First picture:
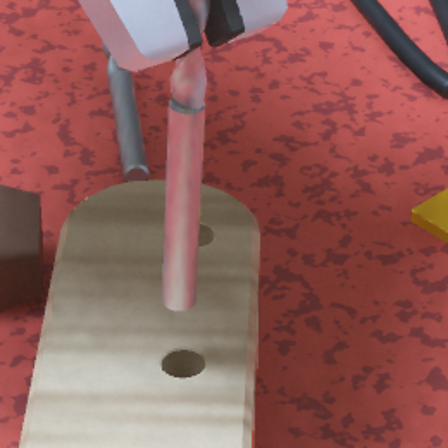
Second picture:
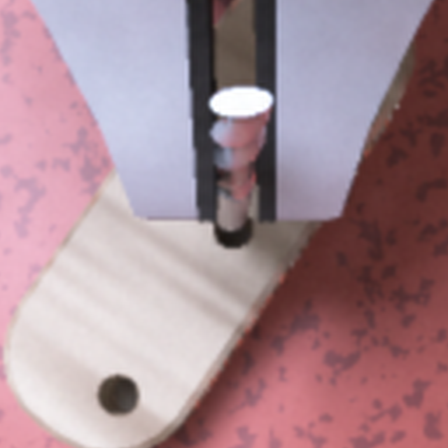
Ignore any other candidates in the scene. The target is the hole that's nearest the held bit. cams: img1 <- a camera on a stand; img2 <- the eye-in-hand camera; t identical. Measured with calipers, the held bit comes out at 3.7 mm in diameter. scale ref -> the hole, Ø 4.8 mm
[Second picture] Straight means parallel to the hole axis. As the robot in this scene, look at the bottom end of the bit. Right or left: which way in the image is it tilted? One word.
left

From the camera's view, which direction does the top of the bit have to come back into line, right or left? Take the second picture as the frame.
Left

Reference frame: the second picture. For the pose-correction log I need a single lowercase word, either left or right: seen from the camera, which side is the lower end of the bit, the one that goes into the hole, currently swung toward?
left
